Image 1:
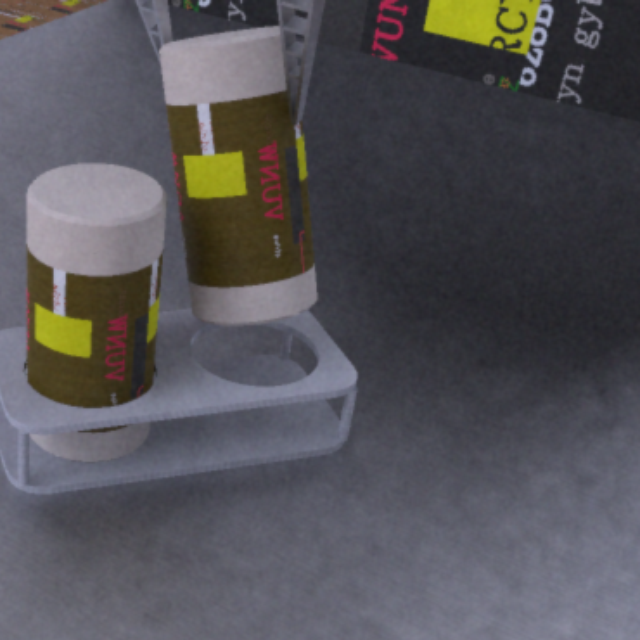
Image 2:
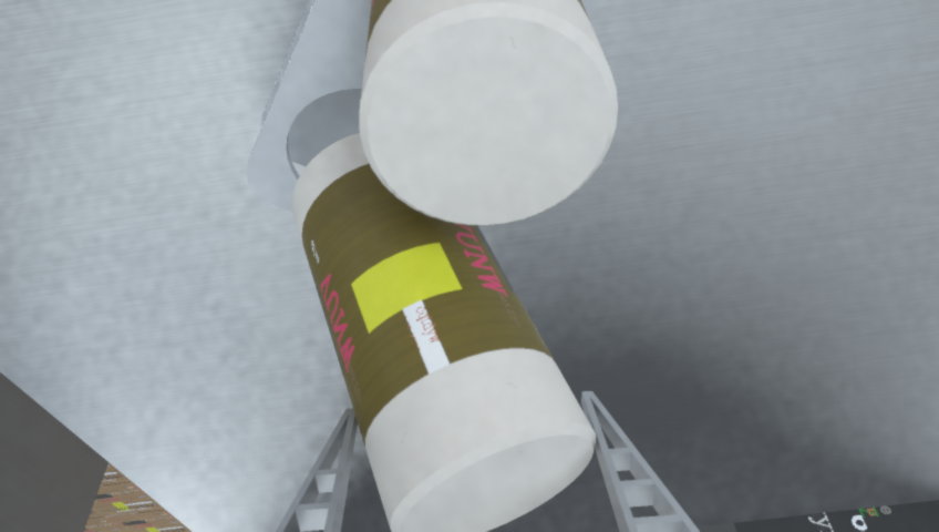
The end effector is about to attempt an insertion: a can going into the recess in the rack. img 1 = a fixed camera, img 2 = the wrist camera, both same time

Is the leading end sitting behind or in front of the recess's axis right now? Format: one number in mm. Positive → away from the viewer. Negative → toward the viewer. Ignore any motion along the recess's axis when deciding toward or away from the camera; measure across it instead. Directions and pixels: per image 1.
1.7
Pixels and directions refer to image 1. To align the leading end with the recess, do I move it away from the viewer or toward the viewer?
Toward
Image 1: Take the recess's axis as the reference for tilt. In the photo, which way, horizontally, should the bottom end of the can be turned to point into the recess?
Left
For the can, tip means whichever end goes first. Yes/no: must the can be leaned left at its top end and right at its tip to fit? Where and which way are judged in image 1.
no
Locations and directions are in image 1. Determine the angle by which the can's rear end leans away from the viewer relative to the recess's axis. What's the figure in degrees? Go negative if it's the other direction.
13.6
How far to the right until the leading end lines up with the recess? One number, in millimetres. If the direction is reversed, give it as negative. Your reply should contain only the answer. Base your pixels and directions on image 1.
2.6
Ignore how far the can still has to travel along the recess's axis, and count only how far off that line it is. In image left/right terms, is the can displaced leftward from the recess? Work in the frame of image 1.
Yes
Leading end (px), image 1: x=254, y=308
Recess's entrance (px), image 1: x=254, y=350
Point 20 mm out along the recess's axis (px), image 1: x=259, y=314
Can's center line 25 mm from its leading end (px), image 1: x=249, y=256
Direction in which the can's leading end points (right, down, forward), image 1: [0.15, 0.93, 0.34]
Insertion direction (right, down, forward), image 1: [-0.04, 0.81, 0.58]
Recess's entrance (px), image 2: x=364, y=157
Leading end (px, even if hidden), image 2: x=369, y=191
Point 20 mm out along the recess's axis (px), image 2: x=361, y=188
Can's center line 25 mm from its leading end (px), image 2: x=389, y=236
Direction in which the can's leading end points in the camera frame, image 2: [-0.37, -0.71, 0.60]
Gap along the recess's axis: 22.1 mm
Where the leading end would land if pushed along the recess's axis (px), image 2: x=372, y=156
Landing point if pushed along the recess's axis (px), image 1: x=249, y=347
